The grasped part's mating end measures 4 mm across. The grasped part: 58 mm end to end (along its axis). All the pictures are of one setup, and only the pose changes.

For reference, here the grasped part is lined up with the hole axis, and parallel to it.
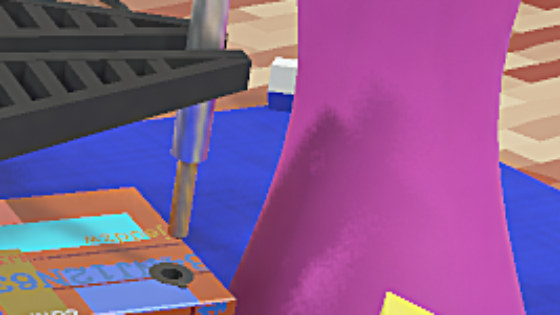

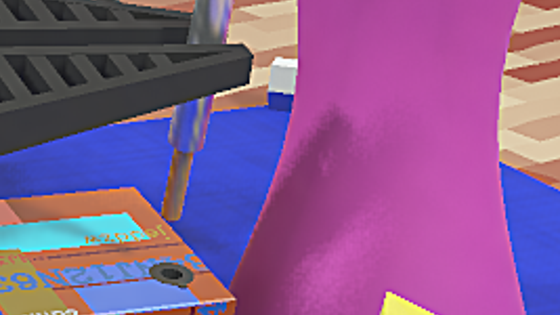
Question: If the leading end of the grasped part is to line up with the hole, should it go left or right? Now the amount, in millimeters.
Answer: Right, 1.9 mm

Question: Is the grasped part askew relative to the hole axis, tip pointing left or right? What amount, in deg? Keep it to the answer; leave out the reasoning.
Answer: Left, 3°
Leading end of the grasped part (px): (170, 217)
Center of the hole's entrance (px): (171, 274)
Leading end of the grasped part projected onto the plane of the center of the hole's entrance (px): (163, 266)

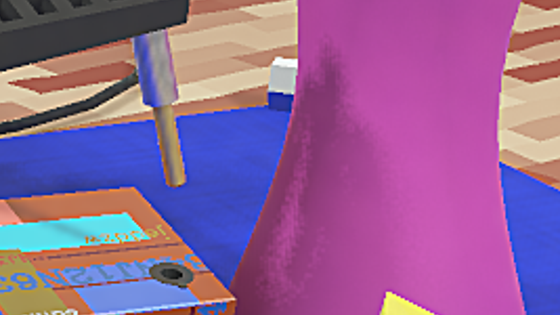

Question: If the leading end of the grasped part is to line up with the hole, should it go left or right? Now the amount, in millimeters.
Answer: Right, 1.6 mm

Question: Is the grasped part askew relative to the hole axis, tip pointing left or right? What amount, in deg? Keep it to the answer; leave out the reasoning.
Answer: Right, 17°
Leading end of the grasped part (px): (176, 184)
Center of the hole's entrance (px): (171, 274)
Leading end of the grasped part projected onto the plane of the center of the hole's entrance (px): (164, 271)
